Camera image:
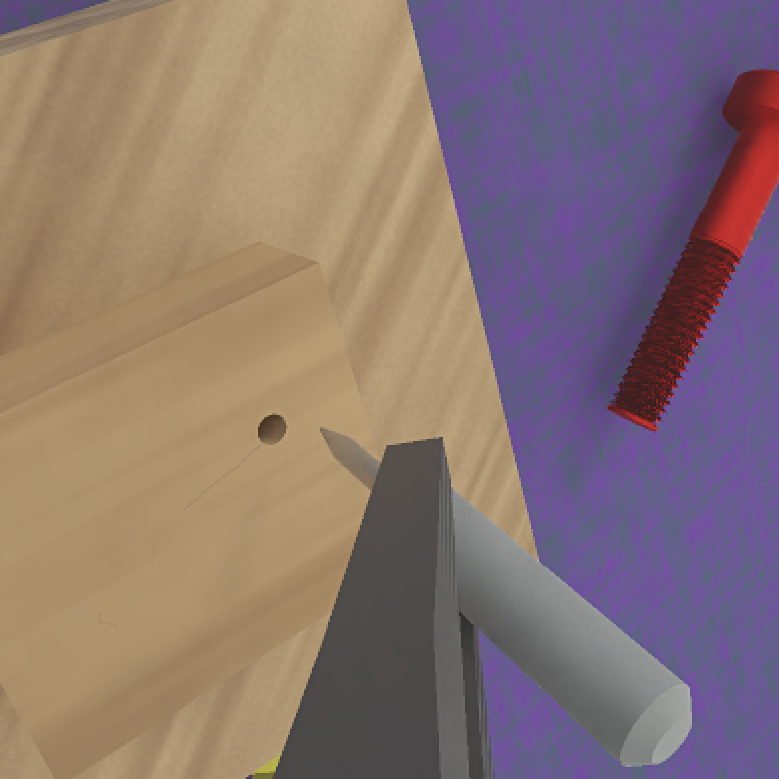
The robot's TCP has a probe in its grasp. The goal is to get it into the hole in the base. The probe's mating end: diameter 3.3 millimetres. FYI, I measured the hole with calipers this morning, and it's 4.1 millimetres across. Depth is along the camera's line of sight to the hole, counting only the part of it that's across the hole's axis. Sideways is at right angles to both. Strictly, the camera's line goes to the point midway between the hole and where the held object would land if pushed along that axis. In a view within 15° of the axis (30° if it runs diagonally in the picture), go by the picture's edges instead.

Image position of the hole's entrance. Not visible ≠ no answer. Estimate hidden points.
[271, 429]

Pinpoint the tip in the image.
[321, 428]

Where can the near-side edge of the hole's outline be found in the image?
[260, 422]

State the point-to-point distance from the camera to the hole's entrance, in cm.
13.9 cm

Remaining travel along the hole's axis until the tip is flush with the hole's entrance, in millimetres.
6.4 mm

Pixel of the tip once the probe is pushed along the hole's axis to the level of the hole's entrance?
[297, 414]

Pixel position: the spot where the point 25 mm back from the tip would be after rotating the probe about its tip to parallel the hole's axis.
[436, 497]

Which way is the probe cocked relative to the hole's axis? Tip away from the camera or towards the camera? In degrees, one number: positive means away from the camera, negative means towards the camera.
-13

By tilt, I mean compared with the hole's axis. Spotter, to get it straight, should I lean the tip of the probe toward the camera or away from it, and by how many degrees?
Away from the camera, 13°

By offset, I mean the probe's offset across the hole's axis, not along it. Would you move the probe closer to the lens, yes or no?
Yes

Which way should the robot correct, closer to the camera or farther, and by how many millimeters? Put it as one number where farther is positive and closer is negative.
-2.0 mm

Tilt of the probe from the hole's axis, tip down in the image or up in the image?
up

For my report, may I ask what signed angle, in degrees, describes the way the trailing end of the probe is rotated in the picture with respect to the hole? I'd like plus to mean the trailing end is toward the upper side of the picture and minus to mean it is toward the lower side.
-8°
